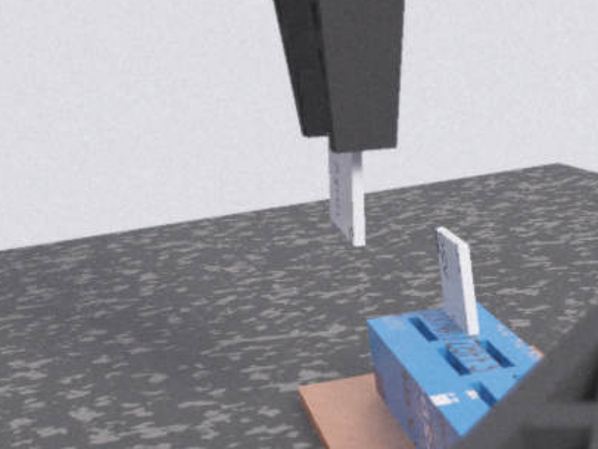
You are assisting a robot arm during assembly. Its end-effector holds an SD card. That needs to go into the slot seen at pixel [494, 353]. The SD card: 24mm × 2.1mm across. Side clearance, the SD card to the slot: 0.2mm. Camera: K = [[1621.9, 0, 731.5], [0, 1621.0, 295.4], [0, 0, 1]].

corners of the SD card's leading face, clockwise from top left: (330,219), (340,218), (365,246), (354,246)

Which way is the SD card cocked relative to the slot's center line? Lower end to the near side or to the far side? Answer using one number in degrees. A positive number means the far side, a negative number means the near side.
4

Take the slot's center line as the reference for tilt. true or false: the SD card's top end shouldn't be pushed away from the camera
false
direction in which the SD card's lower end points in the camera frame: [-0.04, 0.96, 0.28]

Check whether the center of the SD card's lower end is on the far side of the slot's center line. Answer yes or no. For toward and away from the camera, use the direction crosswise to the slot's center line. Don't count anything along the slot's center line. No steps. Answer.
yes

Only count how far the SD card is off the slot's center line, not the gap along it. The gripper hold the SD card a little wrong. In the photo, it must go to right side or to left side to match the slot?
Right side

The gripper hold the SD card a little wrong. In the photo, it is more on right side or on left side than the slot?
Left side

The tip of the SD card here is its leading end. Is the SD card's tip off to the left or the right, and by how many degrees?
The left, 6°

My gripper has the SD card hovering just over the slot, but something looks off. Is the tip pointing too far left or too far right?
Too far left.
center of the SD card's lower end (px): (347,232)

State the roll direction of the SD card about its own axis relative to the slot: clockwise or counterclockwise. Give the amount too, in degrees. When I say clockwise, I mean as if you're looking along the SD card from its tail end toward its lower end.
counterclockwise, 3°
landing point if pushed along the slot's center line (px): (362,344)
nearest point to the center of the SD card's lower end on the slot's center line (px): (480,235)
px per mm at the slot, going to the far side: 1.3
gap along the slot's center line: 24.0 mm
